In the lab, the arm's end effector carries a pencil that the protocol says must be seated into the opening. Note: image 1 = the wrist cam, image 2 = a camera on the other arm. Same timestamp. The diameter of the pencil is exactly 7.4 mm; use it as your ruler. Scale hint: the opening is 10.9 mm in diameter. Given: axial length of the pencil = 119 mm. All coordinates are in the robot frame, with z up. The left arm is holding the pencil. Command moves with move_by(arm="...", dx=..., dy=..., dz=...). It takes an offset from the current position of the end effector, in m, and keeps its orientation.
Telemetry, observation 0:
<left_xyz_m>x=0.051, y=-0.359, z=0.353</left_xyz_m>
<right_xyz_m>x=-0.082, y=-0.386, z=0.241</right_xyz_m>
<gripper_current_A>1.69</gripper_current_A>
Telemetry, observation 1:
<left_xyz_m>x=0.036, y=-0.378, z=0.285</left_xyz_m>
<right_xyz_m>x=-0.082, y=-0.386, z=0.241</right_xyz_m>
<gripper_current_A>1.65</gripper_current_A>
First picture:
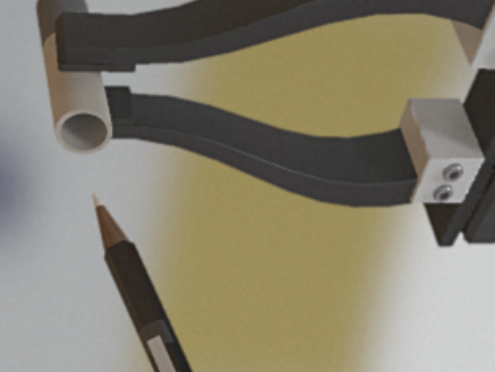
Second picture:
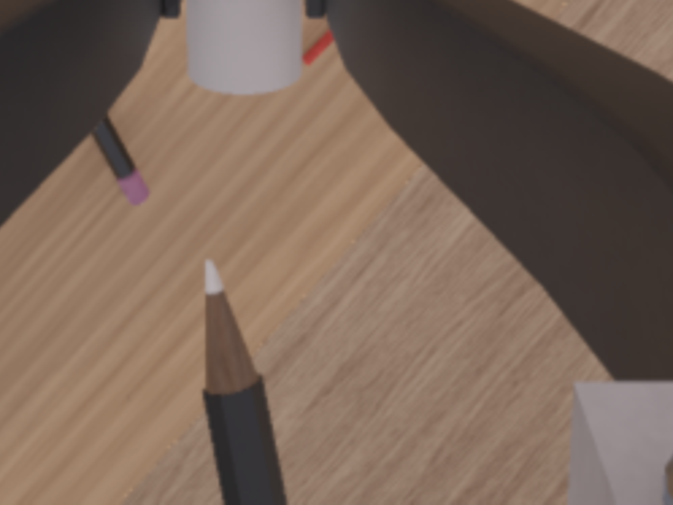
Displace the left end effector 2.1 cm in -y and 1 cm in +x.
move_by(arm="left", dx=0.010, dy=-0.021, dz=0.000)
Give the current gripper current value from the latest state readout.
1.65 A
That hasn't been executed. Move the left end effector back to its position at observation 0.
move_by(arm="left", dx=0.015, dy=0.019, dz=0.068)
